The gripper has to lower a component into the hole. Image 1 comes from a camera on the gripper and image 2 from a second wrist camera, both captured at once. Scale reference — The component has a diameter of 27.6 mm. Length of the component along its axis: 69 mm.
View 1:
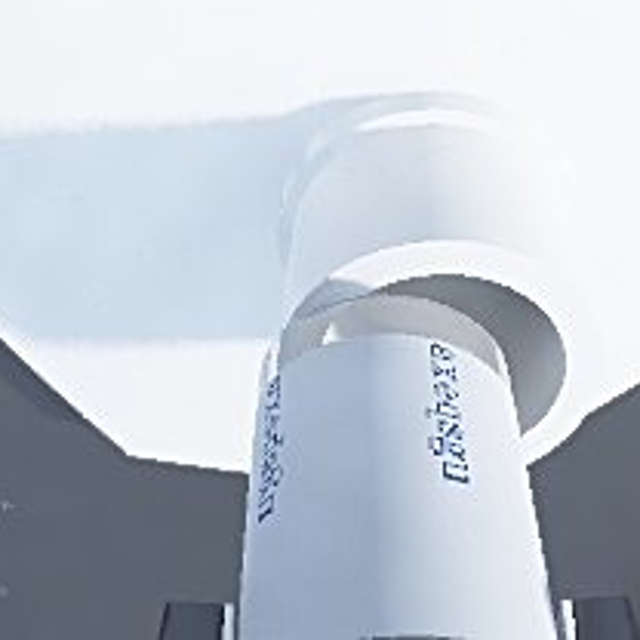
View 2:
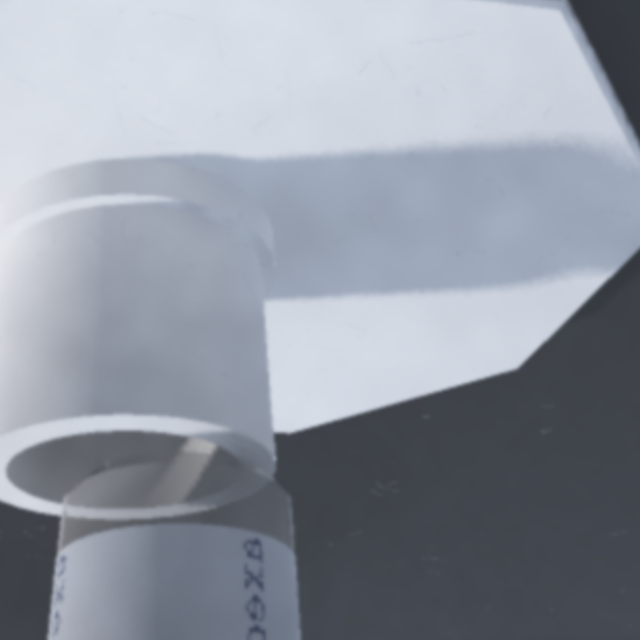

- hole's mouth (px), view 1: (441,373)
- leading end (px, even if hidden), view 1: (383,377)
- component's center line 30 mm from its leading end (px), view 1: (393,584)
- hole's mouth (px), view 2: (124,474)
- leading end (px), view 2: (178,489)
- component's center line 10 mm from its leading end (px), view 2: (176,576)
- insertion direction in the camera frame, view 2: [-0.04, -0.78, 0.63]
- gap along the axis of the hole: 1.7 mm
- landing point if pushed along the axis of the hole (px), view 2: (178,475)
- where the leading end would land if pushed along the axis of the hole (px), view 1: (383,367)
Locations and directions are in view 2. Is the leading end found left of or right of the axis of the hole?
right
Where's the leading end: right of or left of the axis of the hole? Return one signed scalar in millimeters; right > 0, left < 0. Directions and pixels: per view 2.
+6.6
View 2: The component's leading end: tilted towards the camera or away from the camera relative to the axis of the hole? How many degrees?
away, 2.4 degrees
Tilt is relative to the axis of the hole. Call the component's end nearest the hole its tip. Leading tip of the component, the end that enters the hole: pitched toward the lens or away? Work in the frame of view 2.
Away
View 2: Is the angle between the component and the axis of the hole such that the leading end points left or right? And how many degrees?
right, 1.4 degrees
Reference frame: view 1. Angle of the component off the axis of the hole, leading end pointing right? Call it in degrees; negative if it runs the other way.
-1.3
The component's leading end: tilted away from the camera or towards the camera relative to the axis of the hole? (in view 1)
towards
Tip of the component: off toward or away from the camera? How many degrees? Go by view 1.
Toward, 2.5°
